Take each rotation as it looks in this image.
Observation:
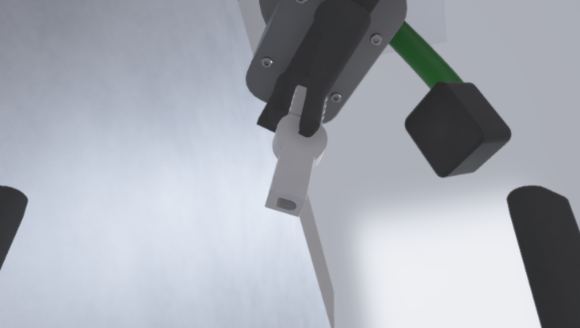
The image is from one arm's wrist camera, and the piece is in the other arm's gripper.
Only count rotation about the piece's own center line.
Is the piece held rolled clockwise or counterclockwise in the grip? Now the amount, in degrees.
counterclockwise, 10 degrees

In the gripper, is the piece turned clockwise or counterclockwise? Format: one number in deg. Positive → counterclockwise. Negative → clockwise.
10
